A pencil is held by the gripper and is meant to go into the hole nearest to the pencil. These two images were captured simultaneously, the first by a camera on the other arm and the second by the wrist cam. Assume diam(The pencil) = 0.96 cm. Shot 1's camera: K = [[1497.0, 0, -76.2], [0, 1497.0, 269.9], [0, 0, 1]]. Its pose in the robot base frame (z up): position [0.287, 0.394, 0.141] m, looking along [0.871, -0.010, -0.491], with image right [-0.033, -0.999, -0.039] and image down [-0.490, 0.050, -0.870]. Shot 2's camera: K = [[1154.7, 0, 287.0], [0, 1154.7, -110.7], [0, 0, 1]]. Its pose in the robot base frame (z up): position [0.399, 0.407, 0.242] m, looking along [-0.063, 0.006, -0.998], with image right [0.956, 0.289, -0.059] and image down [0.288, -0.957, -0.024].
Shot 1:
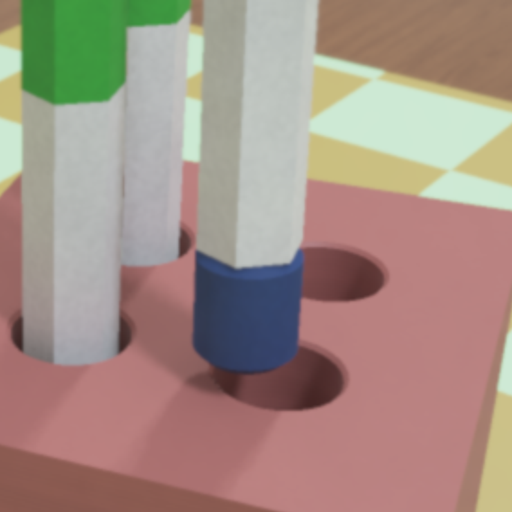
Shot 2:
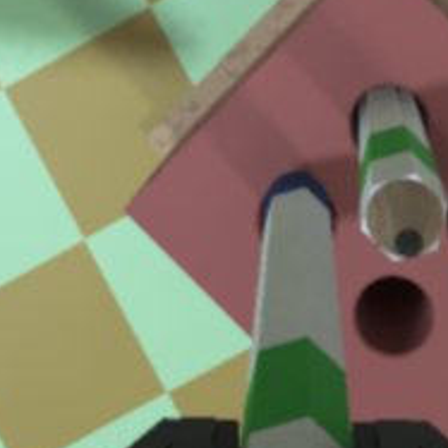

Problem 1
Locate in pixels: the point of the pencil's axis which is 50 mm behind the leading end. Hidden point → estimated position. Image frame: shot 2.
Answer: (296, 313)
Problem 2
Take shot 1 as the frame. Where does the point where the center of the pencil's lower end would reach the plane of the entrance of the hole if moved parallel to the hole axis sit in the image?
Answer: (242, 379)
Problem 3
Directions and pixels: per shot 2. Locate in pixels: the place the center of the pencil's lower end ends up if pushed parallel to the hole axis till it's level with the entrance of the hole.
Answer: (297, 196)
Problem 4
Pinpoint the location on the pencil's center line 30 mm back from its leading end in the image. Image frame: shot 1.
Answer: (259, 43)
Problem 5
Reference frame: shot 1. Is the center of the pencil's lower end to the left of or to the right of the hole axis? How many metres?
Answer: left, 0.0032 m
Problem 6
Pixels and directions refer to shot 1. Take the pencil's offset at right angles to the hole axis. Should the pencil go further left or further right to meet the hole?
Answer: right
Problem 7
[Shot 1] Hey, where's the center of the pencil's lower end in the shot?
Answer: (244, 353)
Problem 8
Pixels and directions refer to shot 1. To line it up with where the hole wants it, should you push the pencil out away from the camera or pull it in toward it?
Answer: Push out
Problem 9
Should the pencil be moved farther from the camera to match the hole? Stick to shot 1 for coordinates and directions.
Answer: Yes
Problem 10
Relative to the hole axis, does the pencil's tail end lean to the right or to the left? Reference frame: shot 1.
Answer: left
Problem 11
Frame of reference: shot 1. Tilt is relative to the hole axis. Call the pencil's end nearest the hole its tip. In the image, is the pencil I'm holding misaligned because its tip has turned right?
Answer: Yes
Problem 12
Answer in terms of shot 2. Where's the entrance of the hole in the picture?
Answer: (296, 220)
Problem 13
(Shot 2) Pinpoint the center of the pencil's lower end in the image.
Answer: (297, 201)
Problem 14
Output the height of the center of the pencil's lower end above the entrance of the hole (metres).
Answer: 0.0028 m
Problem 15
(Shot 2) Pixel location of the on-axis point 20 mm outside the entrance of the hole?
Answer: (289, 258)
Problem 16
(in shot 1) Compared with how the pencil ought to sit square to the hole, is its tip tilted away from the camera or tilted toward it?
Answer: Toward it
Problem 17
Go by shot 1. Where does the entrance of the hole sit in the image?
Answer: (278, 371)
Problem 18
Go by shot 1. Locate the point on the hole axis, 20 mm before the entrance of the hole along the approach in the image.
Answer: (295, 180)
